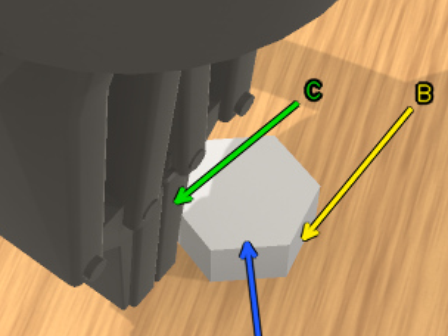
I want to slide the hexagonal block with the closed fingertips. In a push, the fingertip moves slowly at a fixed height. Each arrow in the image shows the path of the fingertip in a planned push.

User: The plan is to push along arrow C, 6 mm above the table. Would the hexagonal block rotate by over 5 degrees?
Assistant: Yes
